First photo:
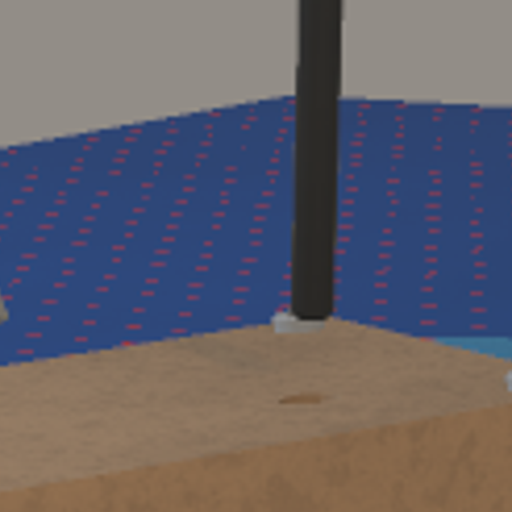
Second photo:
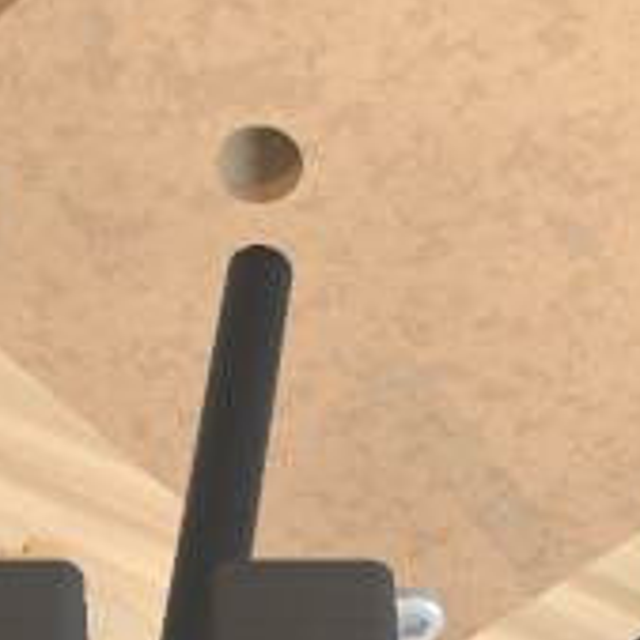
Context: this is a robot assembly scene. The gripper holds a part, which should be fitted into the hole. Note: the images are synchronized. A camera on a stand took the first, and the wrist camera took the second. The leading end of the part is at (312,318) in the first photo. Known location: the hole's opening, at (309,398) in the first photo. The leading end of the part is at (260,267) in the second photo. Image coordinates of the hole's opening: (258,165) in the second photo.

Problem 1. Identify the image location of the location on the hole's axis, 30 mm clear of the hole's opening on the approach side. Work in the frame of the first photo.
(286,85)
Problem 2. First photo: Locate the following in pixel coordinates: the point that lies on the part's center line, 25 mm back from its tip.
(319,59)
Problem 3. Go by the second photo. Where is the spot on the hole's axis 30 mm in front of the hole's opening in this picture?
(266,453)
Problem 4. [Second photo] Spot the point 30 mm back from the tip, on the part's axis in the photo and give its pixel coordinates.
(210,574)
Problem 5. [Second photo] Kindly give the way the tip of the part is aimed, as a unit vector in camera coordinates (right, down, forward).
[0.09, -0.73, 0.68]
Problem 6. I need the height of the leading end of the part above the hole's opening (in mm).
7 mm
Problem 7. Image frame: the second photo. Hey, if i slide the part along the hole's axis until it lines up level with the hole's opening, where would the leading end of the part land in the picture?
(259,205)
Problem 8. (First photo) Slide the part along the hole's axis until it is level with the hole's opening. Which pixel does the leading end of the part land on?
(317,392)
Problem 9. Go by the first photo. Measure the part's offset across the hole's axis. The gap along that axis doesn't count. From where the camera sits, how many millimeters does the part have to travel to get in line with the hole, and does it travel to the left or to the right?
1 mm, to the left
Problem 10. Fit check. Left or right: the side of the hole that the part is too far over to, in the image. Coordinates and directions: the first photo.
Right
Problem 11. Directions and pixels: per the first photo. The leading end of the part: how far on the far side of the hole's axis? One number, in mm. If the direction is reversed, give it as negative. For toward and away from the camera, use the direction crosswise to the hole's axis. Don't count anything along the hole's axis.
3
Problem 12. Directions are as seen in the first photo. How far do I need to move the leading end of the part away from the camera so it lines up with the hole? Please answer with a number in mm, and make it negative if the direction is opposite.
-3
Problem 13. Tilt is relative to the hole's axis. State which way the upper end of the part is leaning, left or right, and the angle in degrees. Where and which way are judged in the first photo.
Right, 6 degrees
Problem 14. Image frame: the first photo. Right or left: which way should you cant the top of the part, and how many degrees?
Left, 6 degrees
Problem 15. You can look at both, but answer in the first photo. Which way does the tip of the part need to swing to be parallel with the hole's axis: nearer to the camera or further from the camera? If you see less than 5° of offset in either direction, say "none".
none
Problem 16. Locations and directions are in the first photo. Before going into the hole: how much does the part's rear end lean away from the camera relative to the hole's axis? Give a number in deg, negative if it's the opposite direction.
-2
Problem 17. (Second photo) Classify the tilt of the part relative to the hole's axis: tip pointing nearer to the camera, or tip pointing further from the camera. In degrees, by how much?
Further, 1°
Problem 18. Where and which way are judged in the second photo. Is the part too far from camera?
Yes
